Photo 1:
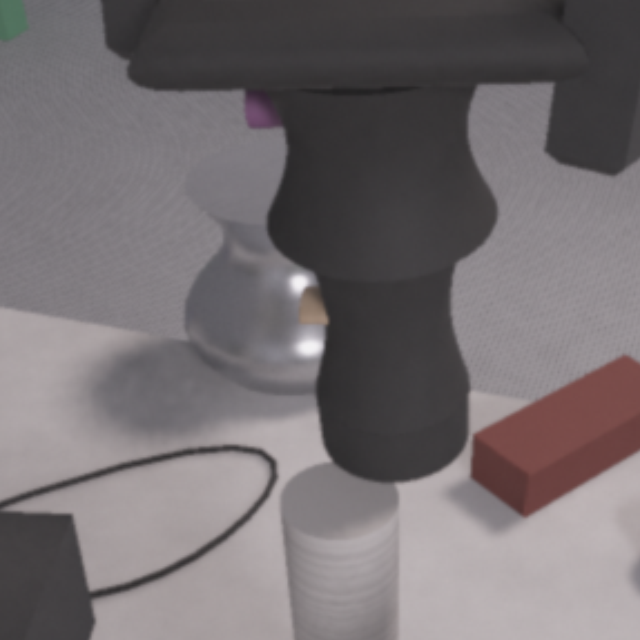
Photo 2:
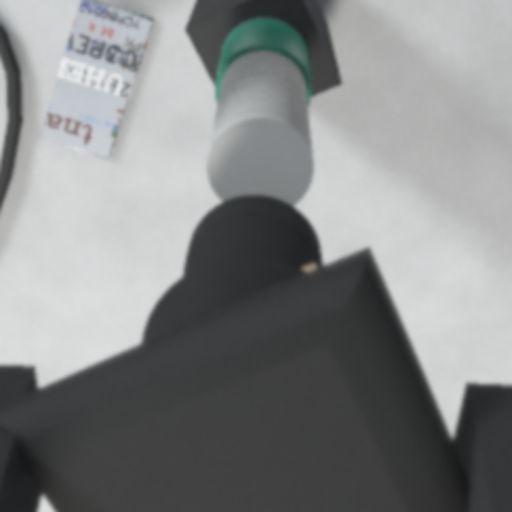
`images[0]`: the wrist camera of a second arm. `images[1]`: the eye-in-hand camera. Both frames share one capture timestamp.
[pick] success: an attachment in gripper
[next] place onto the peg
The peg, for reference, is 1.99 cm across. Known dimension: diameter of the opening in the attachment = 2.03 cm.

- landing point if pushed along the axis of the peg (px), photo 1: [395, 442]
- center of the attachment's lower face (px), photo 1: [395, 431]
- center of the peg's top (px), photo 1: [339, 498]
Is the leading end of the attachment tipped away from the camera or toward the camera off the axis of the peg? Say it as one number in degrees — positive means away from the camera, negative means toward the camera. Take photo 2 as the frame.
5
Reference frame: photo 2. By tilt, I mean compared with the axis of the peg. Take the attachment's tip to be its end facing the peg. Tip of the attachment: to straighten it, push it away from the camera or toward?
Toward
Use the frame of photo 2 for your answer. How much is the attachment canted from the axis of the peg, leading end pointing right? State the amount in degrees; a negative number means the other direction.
0
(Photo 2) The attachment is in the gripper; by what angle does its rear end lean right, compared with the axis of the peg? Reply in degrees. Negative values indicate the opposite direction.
0
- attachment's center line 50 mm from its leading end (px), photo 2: [248, 382]
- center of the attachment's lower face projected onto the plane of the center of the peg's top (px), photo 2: [255, 252]
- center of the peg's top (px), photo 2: [260, 168]
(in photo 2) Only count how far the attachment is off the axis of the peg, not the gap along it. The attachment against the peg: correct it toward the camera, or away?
toward the camera
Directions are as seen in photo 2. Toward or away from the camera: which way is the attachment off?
Away from the camera
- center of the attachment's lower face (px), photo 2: [254, 257]
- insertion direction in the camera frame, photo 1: [0.01, 0.71, 0.71]
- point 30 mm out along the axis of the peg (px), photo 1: [331, 344]
